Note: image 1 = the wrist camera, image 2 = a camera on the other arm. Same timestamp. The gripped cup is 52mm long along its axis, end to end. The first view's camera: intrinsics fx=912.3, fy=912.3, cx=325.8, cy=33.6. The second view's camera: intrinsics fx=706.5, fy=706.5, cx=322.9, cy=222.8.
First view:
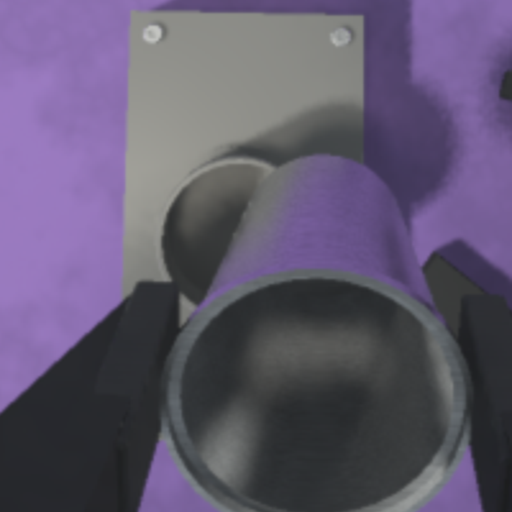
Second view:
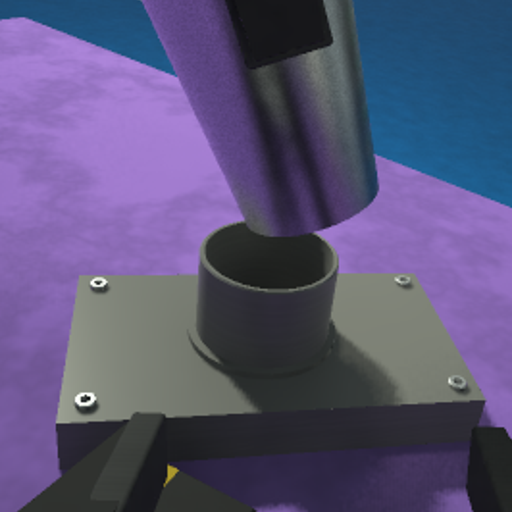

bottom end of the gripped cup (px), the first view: x=323, y=228
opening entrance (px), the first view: x=238, y=239
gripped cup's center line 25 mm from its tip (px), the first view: x=320, y=300
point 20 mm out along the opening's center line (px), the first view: x=239, y=252
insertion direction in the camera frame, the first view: [-0.10, 0.11, 0.99]
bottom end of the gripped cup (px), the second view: x=311, y=201
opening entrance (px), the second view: x=270, y=252
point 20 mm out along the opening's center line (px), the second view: x=278, y=178
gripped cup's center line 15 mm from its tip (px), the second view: x=292, y=136
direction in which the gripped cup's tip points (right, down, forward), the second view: [0.25, 0.86, 0.44]
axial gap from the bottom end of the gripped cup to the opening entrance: 22 mm
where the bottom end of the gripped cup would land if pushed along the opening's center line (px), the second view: x=299, y=288
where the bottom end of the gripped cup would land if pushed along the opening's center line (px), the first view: x=312, y=217
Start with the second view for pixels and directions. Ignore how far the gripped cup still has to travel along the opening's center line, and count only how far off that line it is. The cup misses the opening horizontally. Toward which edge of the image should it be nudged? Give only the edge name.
left
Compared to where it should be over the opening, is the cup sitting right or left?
right
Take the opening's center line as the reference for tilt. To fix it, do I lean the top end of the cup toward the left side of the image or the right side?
Right side
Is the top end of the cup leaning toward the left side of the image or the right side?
Left side
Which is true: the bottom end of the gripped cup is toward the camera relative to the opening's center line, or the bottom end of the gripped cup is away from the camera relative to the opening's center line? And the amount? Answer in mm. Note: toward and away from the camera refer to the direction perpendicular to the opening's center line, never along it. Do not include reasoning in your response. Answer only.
toward, 14 mm
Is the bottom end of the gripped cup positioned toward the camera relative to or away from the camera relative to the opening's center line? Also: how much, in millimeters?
toward, 14 mm
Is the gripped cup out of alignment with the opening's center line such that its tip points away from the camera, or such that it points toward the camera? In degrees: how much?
toward, 2 degrees
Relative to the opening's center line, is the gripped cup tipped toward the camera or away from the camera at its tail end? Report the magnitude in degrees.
away, 2 degrees
